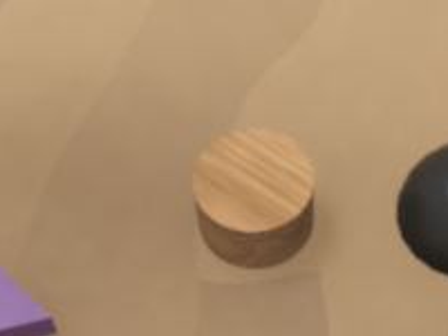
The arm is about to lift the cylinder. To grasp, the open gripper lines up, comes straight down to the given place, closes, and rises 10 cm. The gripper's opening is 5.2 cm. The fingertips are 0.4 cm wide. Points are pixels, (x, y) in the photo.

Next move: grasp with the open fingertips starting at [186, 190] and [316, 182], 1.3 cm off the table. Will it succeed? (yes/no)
yes
